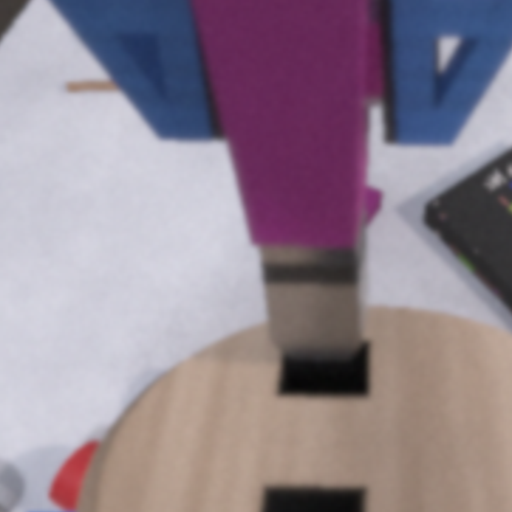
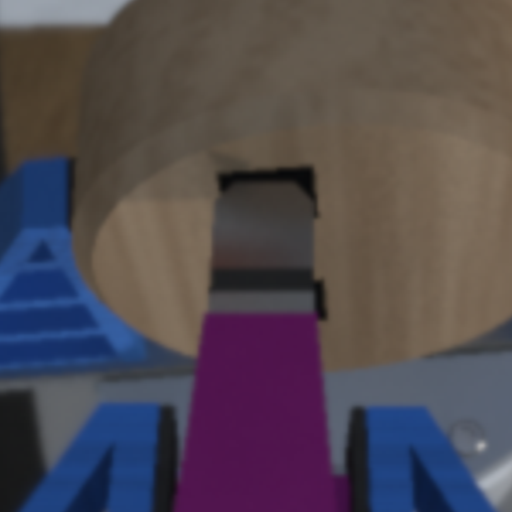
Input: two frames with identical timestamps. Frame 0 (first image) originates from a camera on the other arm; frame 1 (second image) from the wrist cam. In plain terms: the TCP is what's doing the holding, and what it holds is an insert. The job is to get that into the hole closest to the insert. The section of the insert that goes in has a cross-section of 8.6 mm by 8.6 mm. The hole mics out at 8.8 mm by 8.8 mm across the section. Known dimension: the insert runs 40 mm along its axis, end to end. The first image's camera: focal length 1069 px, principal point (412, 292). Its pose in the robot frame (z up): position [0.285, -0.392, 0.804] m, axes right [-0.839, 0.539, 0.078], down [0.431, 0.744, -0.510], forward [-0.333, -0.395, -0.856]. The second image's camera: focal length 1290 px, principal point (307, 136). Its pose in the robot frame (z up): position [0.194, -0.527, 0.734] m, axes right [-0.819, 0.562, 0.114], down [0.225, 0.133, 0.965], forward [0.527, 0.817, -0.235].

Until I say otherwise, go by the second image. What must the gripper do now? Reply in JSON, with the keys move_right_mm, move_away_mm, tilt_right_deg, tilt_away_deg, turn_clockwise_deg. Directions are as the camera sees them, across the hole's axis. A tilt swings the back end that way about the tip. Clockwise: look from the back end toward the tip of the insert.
{"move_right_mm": 0.3, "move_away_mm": 1.8, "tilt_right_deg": 3, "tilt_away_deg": 1, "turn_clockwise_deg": -3}

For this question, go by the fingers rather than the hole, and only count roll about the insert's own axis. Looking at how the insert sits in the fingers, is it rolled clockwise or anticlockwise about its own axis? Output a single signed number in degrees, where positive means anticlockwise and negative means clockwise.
+1.8

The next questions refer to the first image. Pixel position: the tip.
(323, 342)

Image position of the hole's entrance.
(325, 367)

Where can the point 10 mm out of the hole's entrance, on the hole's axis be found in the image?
(323, 284)

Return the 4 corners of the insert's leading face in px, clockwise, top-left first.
(299, 325), (353, 326), (348, 359), (292, 358)

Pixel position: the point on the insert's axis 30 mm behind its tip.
(299, 52)

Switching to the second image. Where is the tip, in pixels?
(265, 200)

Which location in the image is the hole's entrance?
(268, 196)

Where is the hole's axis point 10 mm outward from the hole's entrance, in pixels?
(273, 291)

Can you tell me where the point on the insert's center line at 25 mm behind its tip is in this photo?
(260, 463)

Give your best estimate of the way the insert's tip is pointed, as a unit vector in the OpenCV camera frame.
[0.00, -0.79, 0.61]

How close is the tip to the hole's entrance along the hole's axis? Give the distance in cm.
0.2 cm

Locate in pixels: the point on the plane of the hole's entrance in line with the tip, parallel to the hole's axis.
(264, 185)

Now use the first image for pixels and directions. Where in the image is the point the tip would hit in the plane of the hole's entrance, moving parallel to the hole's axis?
(323, 355)

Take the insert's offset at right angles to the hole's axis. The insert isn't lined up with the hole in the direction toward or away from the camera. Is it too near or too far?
Too far

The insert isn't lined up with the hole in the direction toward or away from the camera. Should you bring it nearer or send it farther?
Nearer
